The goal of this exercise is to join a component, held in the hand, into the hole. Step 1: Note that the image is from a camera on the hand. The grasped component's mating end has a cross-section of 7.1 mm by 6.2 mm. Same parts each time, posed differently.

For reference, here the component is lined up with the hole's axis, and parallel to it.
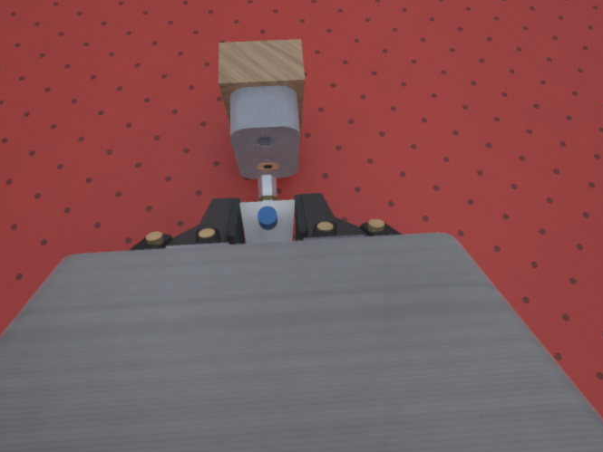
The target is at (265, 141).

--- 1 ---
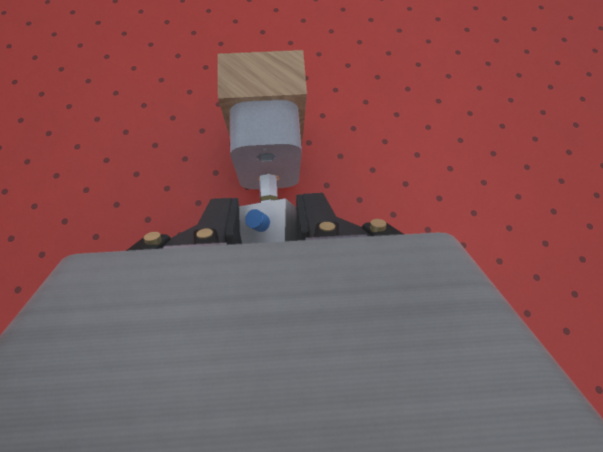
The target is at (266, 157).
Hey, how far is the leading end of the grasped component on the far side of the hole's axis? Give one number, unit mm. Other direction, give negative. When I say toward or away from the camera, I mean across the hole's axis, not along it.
-0.1
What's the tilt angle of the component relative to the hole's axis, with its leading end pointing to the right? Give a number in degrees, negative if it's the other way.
0

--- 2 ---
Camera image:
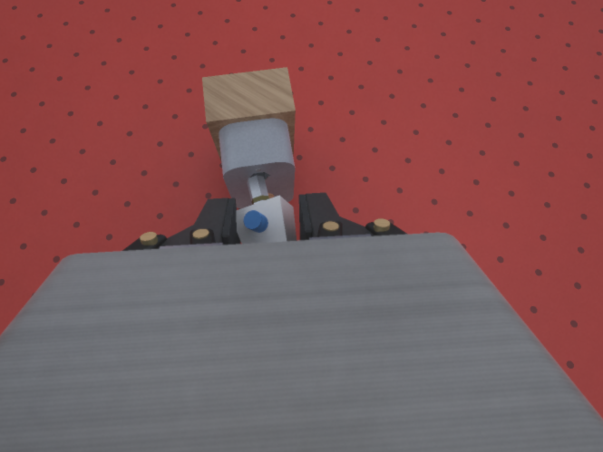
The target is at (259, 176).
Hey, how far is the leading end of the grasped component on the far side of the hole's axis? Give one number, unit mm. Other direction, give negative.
-0.3
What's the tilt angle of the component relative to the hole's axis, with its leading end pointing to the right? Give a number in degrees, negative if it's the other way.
-6

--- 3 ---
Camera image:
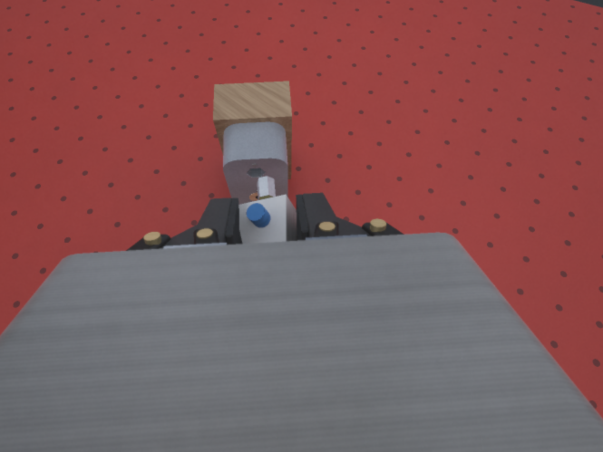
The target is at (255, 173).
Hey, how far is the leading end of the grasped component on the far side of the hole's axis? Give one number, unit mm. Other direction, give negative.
-10.8
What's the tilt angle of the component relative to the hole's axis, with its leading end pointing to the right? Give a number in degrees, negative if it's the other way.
-2

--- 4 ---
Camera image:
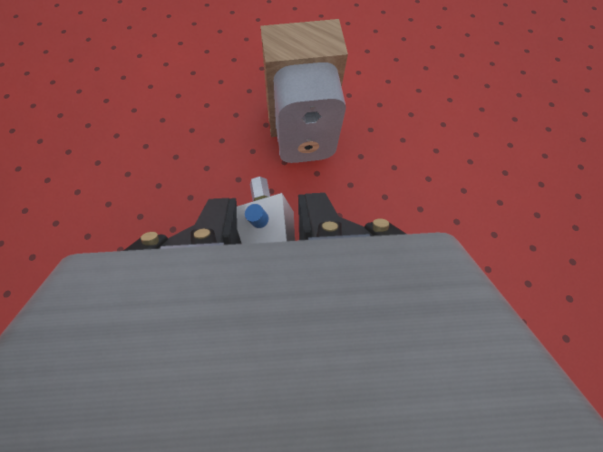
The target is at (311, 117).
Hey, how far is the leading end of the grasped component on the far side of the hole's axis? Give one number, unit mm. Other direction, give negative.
2.3
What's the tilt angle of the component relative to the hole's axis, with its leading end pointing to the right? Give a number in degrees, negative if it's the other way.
-4

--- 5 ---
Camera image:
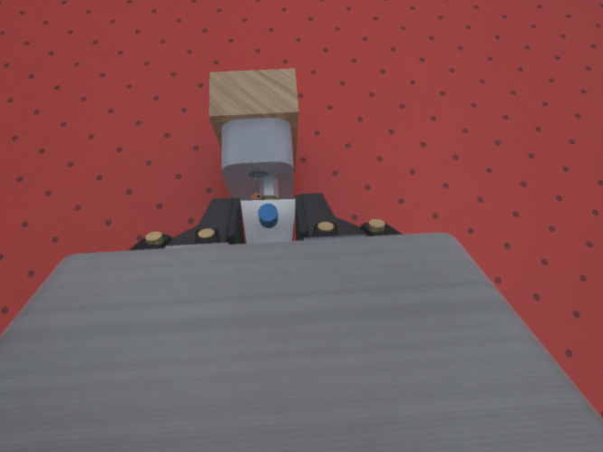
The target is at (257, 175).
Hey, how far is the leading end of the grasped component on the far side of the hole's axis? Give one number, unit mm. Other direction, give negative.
1.0
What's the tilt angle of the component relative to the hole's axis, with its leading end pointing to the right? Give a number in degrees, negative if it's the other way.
2

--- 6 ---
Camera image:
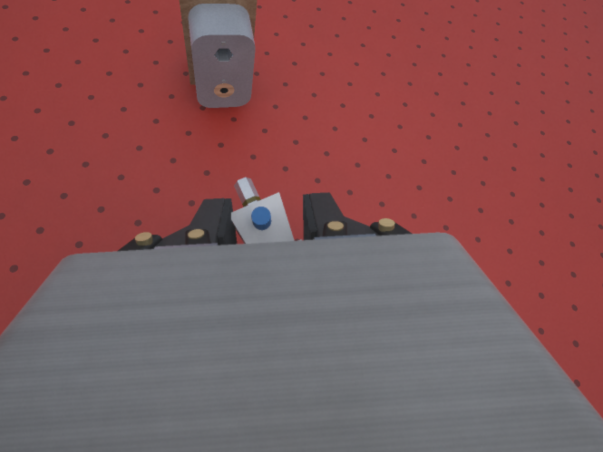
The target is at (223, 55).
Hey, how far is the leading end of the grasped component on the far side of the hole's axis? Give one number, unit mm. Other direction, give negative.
2.6
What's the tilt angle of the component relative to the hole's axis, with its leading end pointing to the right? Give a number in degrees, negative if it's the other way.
-15

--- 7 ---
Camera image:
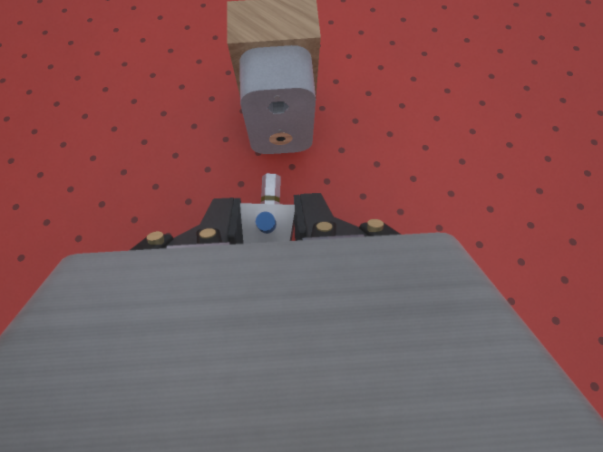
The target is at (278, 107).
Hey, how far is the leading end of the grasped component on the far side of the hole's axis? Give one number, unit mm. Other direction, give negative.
11.8
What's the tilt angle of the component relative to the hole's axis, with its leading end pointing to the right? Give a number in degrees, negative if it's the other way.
6
